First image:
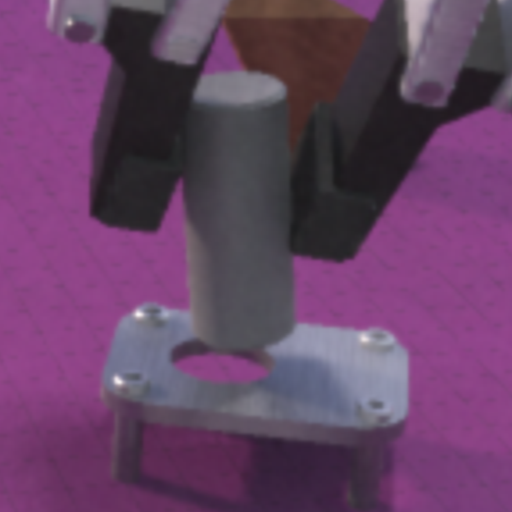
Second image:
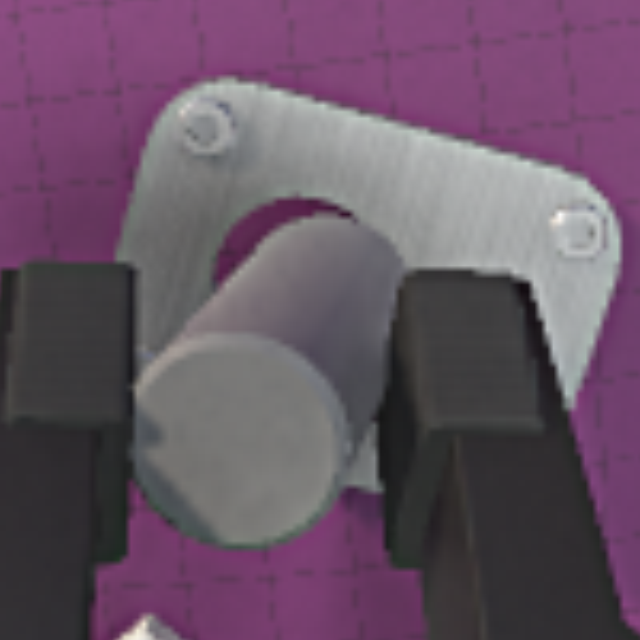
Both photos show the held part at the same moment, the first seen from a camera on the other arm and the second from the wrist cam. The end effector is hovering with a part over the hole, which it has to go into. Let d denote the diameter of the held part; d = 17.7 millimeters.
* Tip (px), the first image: [244, 329]
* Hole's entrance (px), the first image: [222, 359]
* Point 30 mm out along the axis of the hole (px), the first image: [238, 195]
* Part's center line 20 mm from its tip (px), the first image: [238, 221]
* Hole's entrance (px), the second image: [299, 282]
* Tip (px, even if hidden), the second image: [329, 299]
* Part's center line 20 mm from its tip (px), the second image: [291, 358]
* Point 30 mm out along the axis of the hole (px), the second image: [284, 371]
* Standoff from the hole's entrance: 5.7 mm
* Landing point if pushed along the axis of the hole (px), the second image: [330, 285]
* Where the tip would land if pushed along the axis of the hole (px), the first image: [241, 360]
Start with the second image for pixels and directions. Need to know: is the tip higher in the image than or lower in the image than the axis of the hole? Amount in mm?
0.2 mm lower
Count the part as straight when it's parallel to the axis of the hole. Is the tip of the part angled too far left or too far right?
Too far right
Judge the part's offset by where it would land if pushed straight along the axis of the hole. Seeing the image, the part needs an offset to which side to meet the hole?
The left
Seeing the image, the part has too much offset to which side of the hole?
The right
